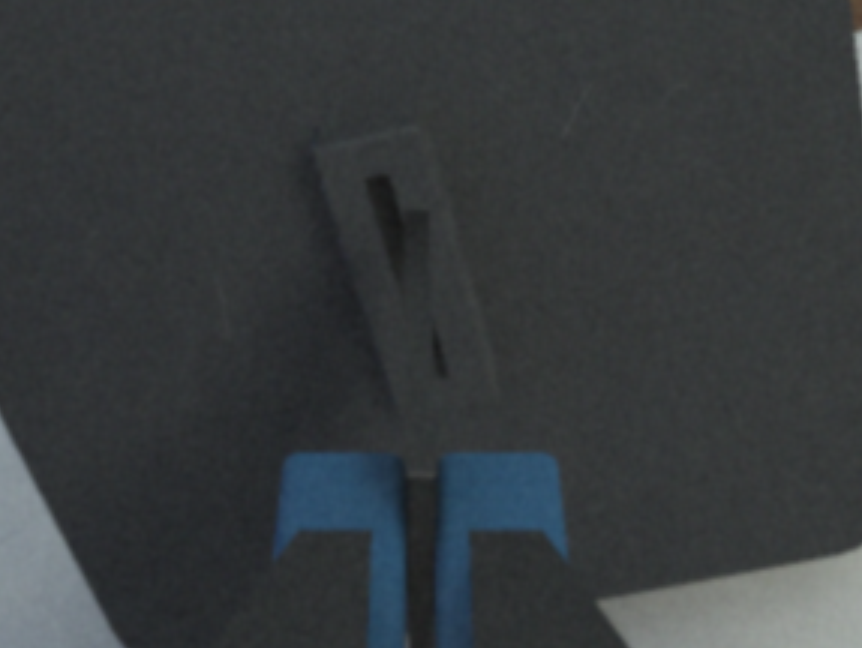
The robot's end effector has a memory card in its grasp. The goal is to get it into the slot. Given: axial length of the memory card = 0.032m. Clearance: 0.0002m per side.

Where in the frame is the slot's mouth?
(408, 281)

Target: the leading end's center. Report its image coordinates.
(416, 318)

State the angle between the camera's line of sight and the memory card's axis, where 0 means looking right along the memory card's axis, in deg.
39

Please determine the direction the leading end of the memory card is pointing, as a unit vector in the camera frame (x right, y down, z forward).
[-0.01, -0.70, 0.72]

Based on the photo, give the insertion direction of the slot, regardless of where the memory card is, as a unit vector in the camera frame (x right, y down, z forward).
[0.01, -0.63, 0.77]

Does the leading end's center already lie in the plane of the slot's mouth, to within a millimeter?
no

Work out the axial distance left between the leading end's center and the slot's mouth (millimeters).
13

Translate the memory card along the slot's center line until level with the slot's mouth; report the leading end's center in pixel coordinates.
(417, 244)

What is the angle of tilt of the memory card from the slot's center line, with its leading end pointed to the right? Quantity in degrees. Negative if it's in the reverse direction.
-1

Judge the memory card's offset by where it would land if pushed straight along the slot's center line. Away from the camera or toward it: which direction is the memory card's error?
Toward the camera.

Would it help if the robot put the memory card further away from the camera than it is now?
Yes

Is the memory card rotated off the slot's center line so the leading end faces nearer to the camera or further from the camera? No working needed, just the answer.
nearer

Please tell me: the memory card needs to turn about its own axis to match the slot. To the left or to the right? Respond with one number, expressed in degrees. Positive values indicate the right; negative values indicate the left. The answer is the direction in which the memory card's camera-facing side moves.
-14

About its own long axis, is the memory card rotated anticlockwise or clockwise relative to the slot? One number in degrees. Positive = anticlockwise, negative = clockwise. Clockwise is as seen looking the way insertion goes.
-14
